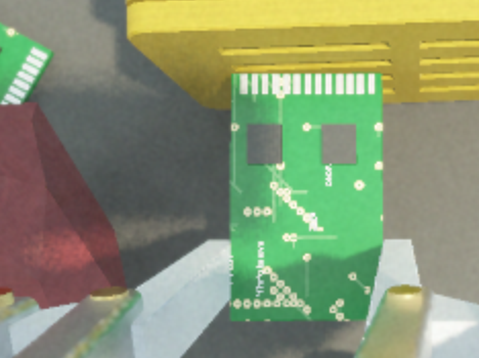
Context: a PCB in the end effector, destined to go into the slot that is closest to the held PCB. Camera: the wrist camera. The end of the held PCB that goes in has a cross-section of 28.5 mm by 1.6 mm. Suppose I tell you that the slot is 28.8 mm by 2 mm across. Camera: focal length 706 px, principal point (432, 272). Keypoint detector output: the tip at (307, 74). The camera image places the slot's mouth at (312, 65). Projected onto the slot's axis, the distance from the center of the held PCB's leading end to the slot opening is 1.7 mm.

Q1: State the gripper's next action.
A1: Swing the PCB's rear end 2 degrees right, pivoting on its tip. Shift the PCB 1.0 mm right. Then slide it straight in.
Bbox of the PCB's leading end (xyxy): [231, 72, 382, 75]
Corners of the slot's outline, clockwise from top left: (235, 66), (387, 60), (388, 64), (237, 69)
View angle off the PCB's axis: 72 degrees
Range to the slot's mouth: 14.2 cm
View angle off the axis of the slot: 71 degrees
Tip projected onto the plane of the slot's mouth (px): (306, 65)
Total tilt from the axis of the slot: 2 degrees
